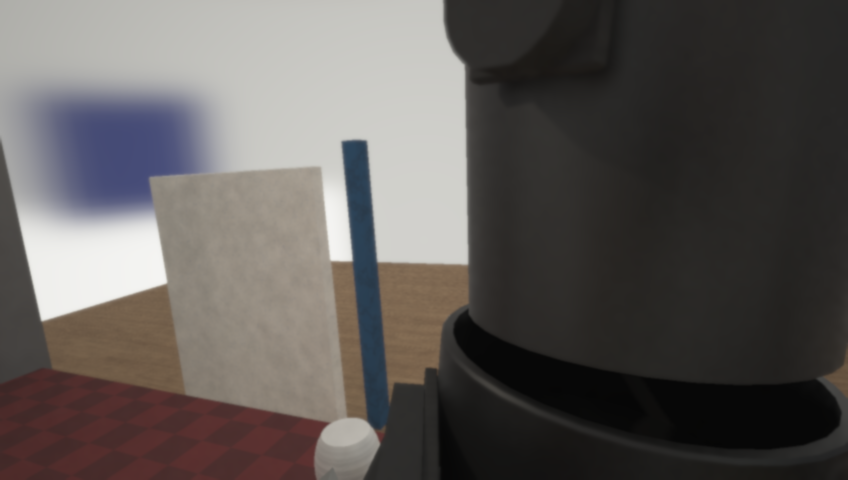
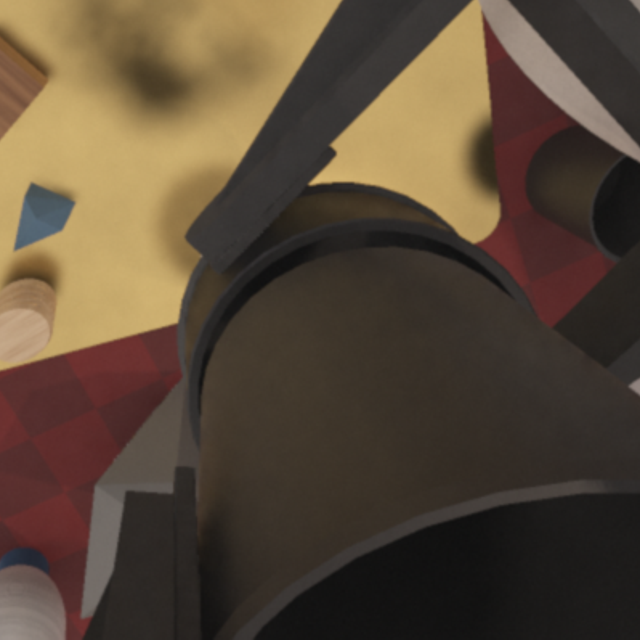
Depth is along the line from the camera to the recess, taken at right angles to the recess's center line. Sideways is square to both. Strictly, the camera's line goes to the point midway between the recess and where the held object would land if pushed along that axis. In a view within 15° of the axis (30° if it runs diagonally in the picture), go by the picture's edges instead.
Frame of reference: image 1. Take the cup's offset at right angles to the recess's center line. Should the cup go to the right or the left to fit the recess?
It should go to the left.

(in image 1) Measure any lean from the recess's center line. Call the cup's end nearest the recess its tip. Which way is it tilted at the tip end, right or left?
right

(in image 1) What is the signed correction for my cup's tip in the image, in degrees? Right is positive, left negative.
-4°

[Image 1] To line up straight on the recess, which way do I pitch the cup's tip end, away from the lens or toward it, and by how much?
Away from the lens, 2°

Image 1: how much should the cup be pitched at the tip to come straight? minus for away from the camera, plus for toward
-2°

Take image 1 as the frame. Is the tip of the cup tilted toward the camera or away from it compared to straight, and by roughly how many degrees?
Toward the camera, 2°

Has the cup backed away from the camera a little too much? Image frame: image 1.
Yes

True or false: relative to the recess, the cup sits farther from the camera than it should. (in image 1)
True
